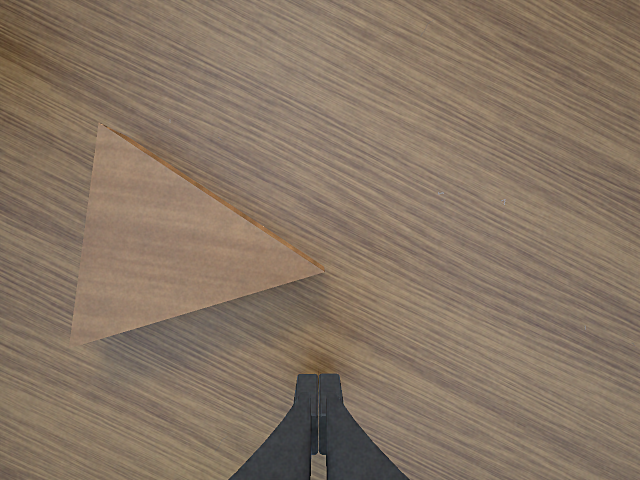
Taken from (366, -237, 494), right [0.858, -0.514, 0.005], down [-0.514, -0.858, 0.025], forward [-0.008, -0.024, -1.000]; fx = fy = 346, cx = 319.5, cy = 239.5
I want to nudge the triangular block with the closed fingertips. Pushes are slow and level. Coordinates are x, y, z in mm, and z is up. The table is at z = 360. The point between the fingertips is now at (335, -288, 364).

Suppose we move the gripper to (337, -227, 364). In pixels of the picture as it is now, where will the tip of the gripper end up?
(237, 246)

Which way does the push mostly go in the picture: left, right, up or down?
up

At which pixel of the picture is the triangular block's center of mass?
(175, 247)

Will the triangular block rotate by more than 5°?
Yes

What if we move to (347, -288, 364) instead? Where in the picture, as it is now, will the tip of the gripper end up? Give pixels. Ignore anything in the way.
(345, 373)
